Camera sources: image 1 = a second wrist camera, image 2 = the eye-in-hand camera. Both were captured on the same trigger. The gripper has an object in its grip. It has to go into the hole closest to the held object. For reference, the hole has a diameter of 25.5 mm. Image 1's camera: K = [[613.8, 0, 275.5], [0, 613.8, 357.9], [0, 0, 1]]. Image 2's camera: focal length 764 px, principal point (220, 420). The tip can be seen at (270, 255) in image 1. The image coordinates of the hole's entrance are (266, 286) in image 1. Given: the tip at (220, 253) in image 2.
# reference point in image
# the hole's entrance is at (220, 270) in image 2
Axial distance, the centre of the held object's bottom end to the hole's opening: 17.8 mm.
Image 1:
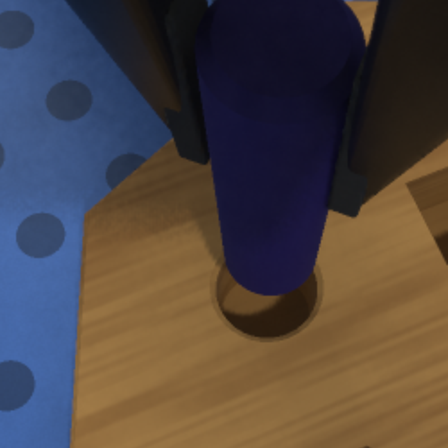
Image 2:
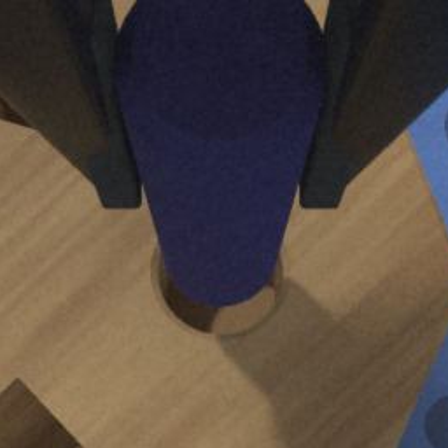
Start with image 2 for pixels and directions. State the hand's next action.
It's lined up and straight, so slide it straight in.
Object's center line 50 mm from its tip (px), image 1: (277, 120)
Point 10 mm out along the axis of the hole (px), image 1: (267, 272)
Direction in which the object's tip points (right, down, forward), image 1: [-0.03, 0.21, 0.98]
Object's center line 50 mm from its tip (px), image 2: (220, 131)
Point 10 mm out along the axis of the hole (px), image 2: (220, 257)
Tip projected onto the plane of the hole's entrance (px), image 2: (220, 276)
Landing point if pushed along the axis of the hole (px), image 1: (268, 282)
